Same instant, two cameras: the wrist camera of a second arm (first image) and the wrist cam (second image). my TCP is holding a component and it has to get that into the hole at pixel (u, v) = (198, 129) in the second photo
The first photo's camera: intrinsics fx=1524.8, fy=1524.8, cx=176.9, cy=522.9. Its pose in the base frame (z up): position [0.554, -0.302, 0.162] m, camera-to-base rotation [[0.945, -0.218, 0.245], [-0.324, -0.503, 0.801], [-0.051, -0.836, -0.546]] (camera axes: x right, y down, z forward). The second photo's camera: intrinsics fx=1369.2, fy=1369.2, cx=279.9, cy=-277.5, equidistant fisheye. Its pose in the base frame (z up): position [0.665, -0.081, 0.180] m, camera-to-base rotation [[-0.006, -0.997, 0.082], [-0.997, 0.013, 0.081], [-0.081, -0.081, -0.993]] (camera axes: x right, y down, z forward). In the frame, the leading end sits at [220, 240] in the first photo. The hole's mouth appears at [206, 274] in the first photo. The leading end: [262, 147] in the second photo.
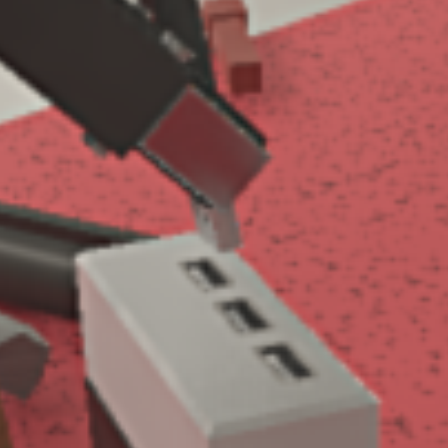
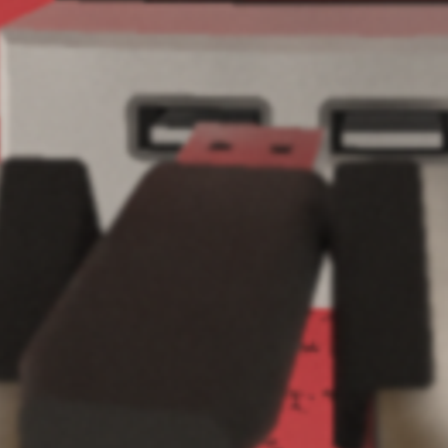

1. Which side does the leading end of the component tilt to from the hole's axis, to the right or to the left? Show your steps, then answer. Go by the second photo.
Leading end at [262, 147]
30 mm back along its center line: [191, 301]
If it were straight, that would be at [221, 243]
The difference has a component of 31.7 px to the left
At about 14.19 px/mm, that's 31.7 / 14.19 = 2.2 mm
Its tail end leans asin(2.2 / 30) = 4° that way, so its leading end points to the right
Answer: Right

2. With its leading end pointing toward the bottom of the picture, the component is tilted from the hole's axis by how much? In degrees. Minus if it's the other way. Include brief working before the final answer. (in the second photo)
Leading end at [262, 147]
30 mm back along its center line: [191, 301]
If it were straight, that would be at [221, 243]
The difference has a component of 61.3 px toward the bottom of the picture
At about 13.23 px/mm, that's 61.3 / 13.23 = 4.6 mm
Its tail end leans asin(4.6 / 30) = 9° that way, so its leading end points toward the top of the picture
Answer: -9

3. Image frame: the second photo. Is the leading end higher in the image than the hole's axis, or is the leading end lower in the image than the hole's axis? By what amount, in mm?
0.4 mm higher
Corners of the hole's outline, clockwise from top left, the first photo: [183, 263], [207, 259], [230, 284], [205, 289]
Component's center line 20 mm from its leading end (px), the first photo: [195, 129]
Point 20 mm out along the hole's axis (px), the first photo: [201, 166]
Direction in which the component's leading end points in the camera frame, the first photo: [0.22, 0.83, 0.52]
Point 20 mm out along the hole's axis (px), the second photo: [165, 179]
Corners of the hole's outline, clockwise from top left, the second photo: [136, 104], [260, 107], [261, 154], [137, 150]
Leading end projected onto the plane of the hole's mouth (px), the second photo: [271, 127]
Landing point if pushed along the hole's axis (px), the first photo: [222, 288]
